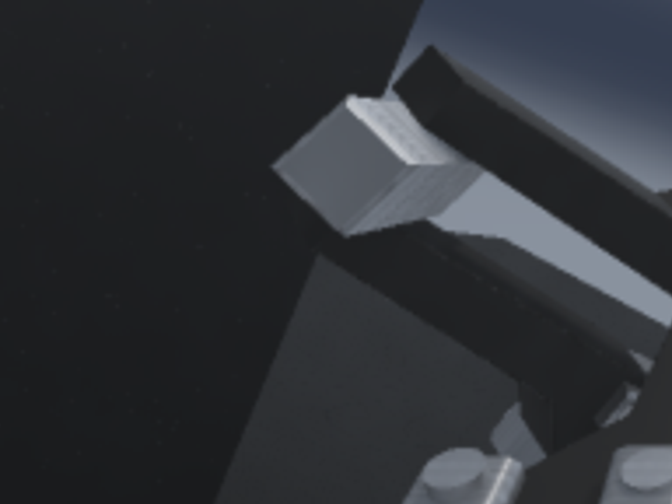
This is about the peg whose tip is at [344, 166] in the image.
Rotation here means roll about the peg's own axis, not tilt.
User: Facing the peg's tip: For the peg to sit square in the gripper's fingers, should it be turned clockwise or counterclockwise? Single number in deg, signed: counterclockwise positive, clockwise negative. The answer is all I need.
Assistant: 5

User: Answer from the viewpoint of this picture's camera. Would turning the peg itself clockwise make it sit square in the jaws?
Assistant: no
